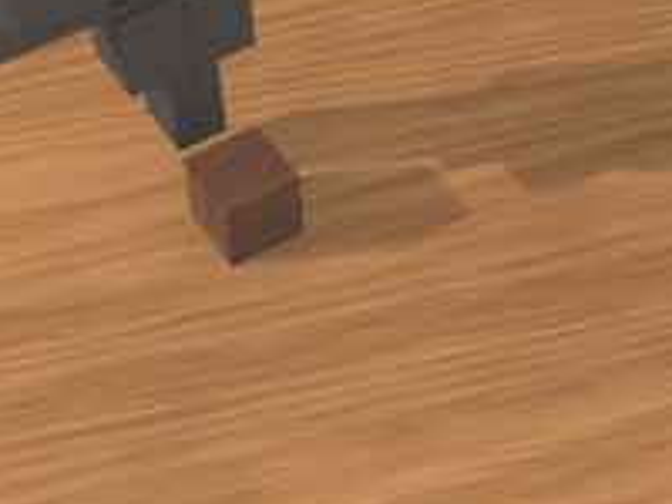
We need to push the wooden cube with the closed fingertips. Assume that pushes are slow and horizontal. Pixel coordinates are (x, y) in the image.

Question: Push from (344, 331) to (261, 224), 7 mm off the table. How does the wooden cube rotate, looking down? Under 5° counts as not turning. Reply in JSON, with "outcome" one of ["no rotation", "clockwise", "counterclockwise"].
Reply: {"outcome": "no rotation"}
